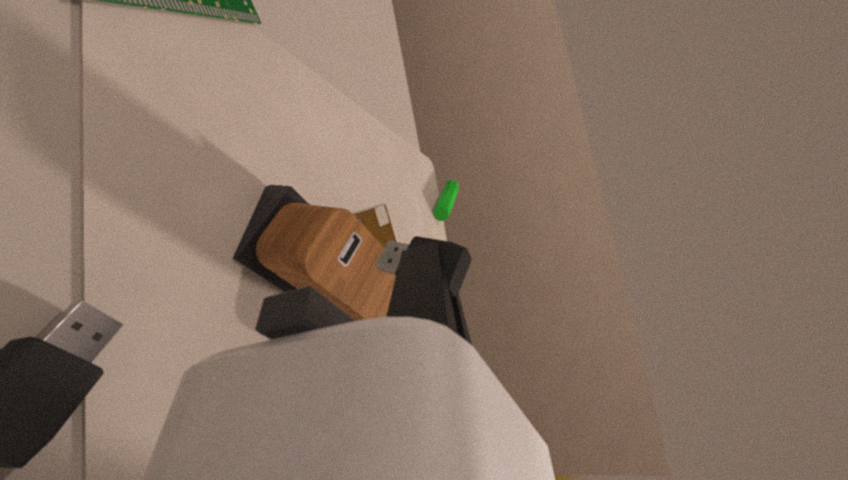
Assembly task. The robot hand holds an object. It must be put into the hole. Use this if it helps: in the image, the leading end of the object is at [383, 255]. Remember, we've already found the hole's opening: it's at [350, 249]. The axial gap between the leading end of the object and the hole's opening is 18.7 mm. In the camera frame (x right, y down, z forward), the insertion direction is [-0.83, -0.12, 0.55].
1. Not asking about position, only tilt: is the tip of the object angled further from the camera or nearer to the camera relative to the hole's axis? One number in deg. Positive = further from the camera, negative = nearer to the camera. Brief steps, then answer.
If it were straight, the object would be seen about 50° from end-on
It's seen about 53° from end-on
Its rear end leans 53 - 50 = 3° further from the camera, so its tip points nearer to the camera
So: -3

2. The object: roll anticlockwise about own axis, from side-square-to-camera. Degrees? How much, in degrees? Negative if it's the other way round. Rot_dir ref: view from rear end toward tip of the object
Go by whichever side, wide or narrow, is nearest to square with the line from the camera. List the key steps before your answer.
Across its tip, its midline runs from [376, 268] to [390, 243]
Square to the camera, that would run from [380, 270] to [387, 240]
So it's rolled about 25° clockwise
So: -25
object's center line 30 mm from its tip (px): [451, 270]
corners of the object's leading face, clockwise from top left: [388, 239], [393, 246], [379, 271], [373, 265]
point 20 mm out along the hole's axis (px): [386, 256]
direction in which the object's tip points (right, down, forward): [-0.86, -0.13, 0.50]
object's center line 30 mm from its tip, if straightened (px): [449, 269]
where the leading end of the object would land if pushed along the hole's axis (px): [350, 248]
